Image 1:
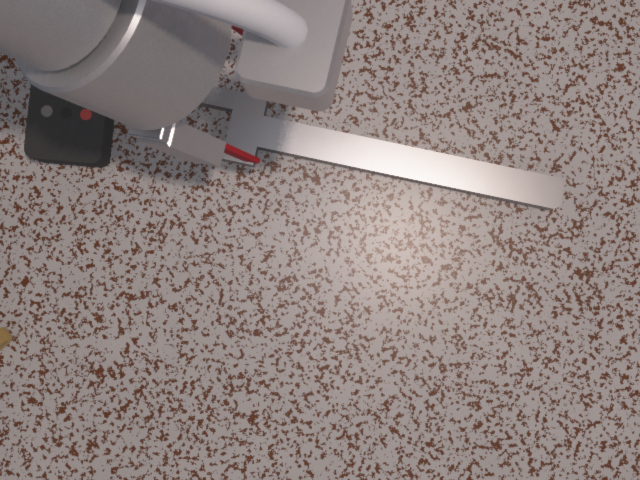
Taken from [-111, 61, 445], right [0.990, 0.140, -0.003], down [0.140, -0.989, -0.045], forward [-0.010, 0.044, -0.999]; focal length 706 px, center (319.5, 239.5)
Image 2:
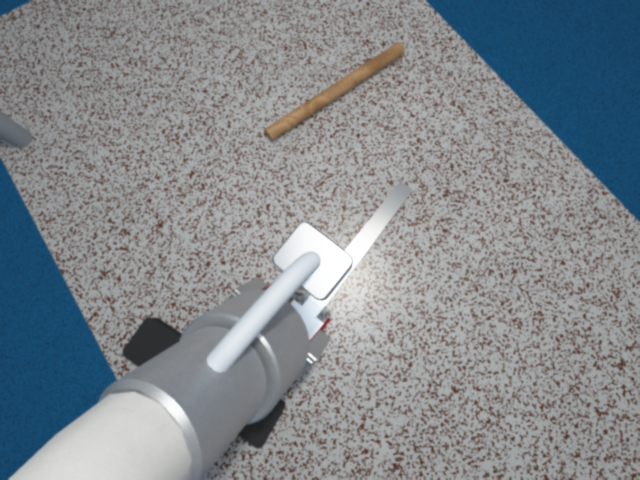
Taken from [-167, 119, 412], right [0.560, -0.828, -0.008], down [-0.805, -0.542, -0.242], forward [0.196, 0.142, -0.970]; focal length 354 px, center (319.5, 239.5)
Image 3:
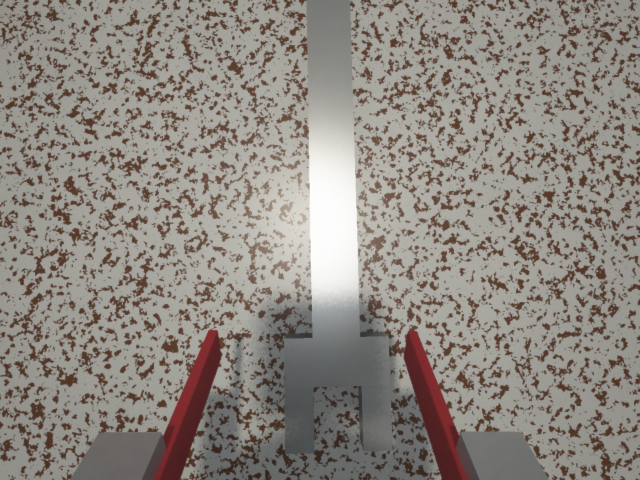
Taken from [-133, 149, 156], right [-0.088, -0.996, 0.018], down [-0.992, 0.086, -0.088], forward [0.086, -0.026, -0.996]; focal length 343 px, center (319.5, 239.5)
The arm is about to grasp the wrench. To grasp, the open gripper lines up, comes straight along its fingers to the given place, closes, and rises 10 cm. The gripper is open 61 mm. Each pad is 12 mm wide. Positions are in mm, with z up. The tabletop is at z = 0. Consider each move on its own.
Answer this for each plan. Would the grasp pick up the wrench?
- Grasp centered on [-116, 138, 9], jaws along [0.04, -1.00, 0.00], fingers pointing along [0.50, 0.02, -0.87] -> Yes.
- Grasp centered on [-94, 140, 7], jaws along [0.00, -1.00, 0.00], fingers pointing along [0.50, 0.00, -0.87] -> Yes.
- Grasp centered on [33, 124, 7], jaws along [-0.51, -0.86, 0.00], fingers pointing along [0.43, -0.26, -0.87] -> No.
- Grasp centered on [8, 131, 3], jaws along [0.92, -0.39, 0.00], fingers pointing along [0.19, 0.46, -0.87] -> No.
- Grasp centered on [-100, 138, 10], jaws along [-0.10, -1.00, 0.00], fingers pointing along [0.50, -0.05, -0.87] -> Yes.
